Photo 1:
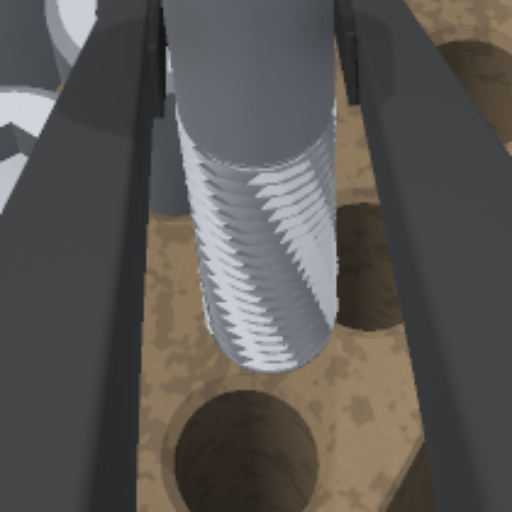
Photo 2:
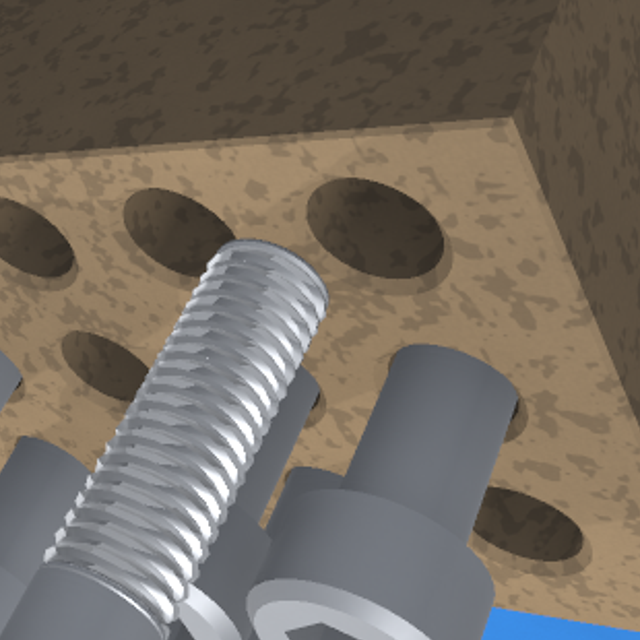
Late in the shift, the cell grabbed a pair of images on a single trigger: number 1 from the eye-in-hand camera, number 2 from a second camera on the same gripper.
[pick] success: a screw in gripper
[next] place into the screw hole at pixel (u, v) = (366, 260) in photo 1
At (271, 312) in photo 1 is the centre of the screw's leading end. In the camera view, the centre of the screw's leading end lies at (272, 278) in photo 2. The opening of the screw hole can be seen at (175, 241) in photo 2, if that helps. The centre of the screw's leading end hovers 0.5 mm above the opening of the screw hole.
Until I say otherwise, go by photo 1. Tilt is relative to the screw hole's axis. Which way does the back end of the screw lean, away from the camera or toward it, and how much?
Away from the camera, 2 degrees.
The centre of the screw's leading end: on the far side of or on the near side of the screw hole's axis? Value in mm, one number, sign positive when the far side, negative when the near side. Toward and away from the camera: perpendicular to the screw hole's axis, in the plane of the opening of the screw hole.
-8.7
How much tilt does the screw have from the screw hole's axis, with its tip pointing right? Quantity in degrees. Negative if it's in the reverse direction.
0
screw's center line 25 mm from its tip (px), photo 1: (265, 234)
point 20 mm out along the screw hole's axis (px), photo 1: (369, 201)
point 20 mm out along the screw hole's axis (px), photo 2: (122, 331)
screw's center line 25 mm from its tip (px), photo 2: (207, 401)
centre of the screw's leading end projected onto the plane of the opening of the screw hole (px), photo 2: (273, 276)
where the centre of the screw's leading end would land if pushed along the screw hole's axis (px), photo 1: (271, 314)
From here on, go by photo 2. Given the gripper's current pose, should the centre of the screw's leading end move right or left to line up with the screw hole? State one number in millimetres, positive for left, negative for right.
16.3
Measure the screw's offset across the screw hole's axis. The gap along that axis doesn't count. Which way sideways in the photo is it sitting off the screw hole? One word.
right
